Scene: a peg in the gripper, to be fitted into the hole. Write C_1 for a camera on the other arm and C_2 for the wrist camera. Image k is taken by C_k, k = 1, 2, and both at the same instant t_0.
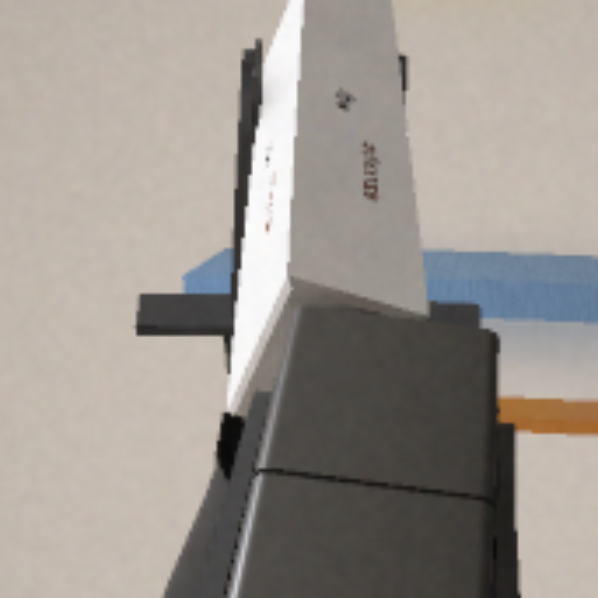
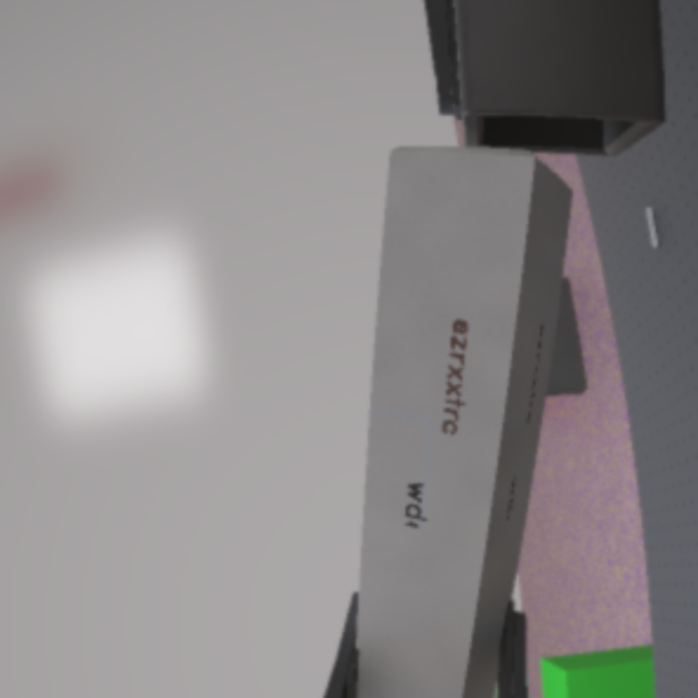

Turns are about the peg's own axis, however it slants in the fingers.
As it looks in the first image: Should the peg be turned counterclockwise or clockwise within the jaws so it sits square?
counterclockwise
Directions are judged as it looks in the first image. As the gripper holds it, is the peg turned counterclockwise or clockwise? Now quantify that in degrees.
clockwise, 18.0 deg
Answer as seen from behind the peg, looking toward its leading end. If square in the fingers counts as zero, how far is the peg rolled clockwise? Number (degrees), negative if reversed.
-18.0
